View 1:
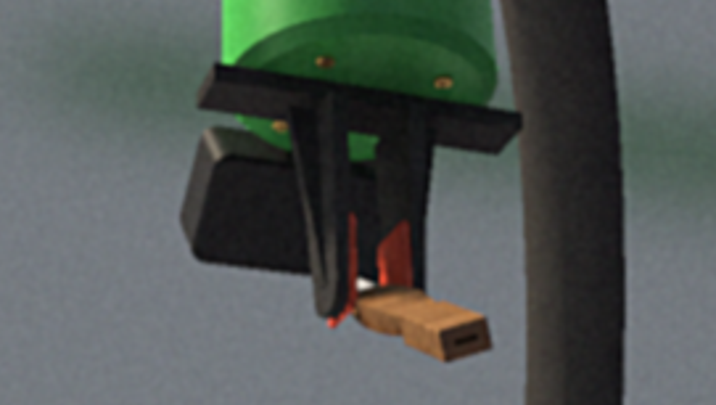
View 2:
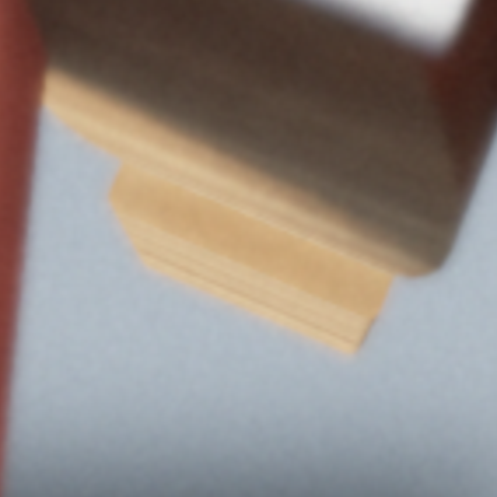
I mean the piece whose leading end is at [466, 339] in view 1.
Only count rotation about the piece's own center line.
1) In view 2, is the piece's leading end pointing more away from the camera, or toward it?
away
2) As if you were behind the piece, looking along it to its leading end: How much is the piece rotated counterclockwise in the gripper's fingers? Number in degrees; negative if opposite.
-23
